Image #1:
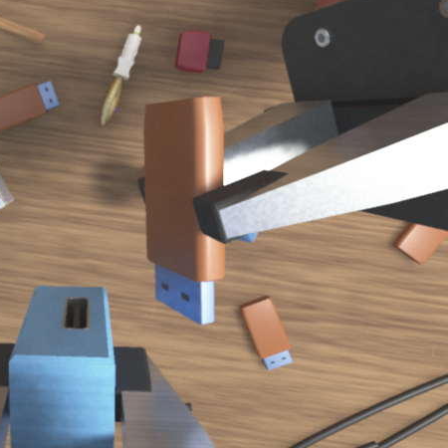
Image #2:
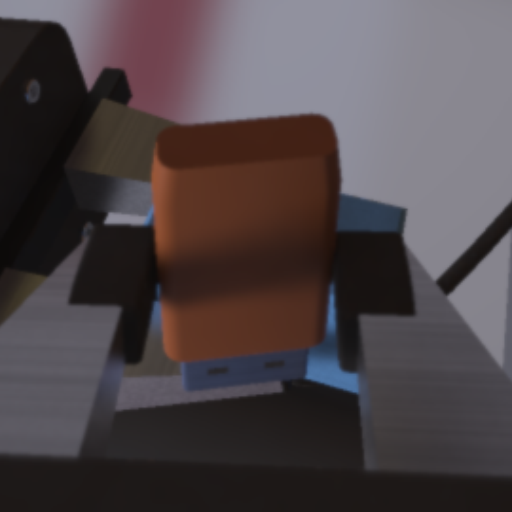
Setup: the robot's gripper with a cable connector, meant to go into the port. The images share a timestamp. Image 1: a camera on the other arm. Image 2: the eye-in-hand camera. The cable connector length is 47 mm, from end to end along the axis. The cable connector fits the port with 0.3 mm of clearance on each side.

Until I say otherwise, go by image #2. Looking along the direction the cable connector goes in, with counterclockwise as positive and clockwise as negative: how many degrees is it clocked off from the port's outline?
24°
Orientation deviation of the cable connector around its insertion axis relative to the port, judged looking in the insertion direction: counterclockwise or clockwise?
counterclockwise
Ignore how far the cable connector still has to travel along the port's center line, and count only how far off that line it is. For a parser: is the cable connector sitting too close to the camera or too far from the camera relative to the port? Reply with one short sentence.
It is too close to the camera.
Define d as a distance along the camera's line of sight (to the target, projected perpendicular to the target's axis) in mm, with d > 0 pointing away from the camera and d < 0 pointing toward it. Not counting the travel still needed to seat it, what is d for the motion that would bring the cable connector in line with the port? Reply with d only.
24
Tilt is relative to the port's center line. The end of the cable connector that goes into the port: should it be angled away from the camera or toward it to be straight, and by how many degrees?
Away from the camera, 2°
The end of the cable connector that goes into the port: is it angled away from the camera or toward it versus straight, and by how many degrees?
Toward the camera, 2°
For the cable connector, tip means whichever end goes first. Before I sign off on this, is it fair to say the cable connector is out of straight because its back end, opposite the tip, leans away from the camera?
Yes
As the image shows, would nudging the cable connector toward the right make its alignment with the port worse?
No
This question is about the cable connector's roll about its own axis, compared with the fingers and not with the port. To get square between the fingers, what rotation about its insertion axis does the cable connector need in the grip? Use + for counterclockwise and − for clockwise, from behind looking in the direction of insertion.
-10°
